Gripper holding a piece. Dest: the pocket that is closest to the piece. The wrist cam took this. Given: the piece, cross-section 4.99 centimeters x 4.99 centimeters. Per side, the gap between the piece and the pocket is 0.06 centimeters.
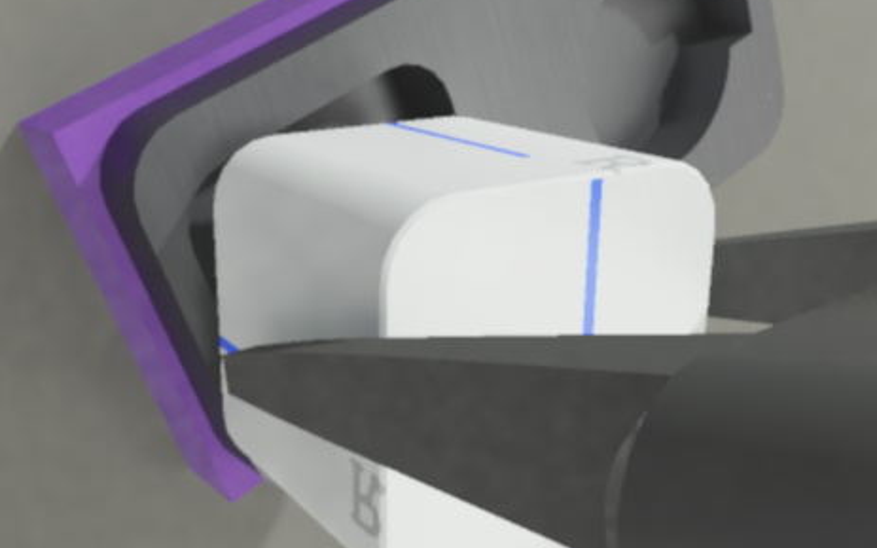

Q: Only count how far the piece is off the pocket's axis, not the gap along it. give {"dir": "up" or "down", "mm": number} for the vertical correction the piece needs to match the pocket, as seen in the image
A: {"dir": "up", "mm": 3.9}
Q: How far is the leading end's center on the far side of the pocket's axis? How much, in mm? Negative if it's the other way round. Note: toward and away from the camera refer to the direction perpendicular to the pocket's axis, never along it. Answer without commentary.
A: -1.1
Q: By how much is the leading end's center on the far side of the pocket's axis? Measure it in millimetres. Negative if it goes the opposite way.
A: -1.1
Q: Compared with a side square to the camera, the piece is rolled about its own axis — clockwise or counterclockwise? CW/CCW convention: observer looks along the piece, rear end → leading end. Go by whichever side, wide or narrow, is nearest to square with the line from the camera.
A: Counterclockwise
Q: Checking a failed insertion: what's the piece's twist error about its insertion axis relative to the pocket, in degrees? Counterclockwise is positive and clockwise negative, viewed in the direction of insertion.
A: -21°
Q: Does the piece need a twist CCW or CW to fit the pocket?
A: It needs a 21° twist CCW.
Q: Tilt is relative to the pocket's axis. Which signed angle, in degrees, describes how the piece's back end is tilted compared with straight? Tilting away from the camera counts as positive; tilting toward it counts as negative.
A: -3°
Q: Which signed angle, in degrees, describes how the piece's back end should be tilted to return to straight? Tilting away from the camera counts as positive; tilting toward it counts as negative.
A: +3°
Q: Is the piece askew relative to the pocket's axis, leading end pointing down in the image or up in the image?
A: Up
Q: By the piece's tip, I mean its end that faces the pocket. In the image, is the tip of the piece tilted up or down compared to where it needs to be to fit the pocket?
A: up
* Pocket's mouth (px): (362, 258)
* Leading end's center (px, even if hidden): (365, 285)
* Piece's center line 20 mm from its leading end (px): (439, 322)
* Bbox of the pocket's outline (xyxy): [167, 43, 513, 471]
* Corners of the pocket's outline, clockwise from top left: (167, 193), (434, 43), (513, 308), (290, 471)
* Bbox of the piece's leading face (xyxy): [213, 115, 495, 464]
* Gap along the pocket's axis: 4.6 mm
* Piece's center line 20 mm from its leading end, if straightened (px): (447, 316)
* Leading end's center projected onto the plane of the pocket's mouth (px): (349, 279)
